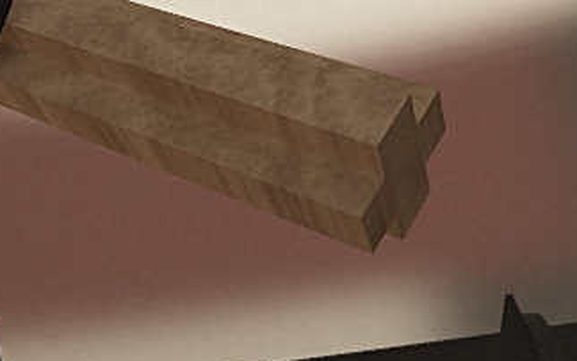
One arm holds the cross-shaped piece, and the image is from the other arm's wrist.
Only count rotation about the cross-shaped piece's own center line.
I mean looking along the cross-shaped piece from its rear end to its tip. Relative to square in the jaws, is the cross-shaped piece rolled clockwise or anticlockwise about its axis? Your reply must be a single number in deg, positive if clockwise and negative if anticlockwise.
-26.7
